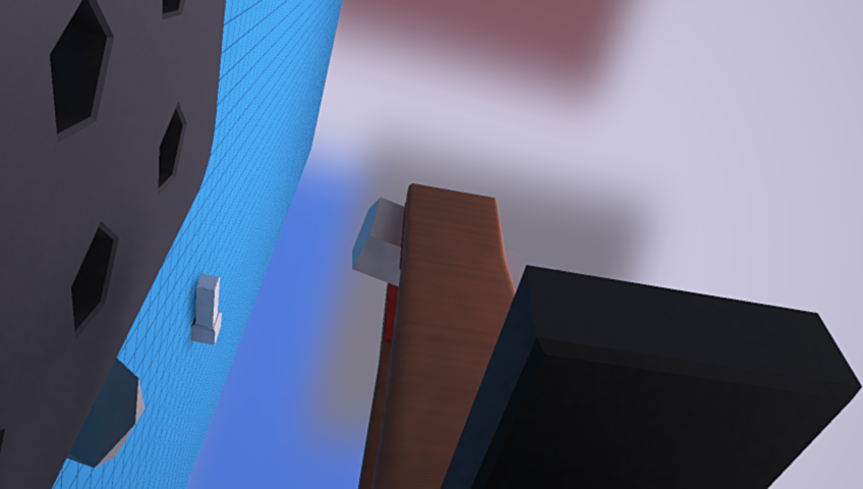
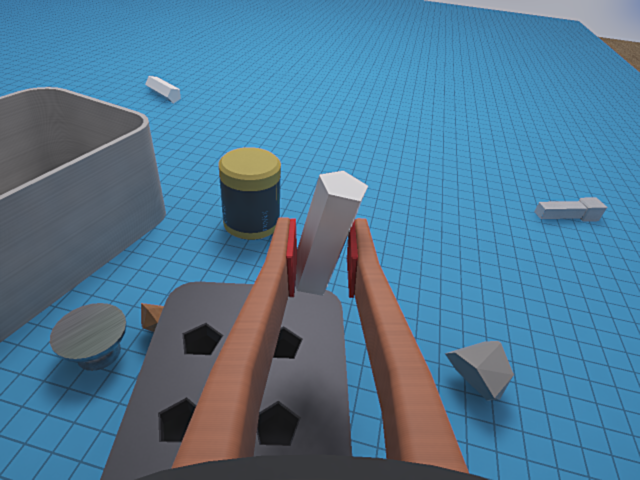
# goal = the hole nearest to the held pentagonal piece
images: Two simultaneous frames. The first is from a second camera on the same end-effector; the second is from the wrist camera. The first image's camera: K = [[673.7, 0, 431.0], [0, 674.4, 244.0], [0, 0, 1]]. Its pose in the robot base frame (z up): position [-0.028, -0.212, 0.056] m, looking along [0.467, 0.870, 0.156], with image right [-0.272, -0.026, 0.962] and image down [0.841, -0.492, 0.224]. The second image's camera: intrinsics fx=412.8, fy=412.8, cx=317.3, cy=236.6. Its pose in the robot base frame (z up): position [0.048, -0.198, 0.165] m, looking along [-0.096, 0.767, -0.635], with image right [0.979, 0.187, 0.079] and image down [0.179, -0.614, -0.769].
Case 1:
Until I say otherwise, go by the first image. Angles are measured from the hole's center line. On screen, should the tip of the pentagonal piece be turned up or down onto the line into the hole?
down
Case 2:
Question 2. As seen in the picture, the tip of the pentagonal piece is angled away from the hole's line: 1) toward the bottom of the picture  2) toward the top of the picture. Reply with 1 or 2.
2
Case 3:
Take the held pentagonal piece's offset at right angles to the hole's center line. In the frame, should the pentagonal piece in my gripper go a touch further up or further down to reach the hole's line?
up
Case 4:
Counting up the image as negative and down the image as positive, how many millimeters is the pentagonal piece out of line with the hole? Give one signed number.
+7 mm
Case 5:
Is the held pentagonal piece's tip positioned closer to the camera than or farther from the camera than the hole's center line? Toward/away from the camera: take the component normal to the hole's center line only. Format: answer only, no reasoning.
farther
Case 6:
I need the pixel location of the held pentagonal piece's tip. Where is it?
(364, 232)
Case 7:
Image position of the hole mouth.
(172, 149)
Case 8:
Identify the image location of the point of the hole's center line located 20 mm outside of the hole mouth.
(286, 176)
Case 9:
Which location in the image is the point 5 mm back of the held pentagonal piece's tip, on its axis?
(388, 241)
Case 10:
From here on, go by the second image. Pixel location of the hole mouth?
(282, 343)
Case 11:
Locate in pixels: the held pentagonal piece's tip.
(310, 279)
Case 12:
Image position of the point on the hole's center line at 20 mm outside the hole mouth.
(283, 310)
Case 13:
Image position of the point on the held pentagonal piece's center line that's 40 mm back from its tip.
(343, 185)
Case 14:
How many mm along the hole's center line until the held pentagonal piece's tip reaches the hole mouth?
36 mm
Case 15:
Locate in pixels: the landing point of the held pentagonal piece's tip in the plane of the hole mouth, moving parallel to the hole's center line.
(304, 343)
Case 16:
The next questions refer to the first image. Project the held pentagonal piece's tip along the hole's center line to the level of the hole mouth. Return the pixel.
(171, 187)
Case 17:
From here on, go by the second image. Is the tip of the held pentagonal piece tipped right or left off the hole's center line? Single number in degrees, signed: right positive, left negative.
-10
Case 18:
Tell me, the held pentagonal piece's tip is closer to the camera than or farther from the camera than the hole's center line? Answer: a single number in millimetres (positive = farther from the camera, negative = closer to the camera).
1
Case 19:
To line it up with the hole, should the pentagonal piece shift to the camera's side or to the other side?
the camera's side
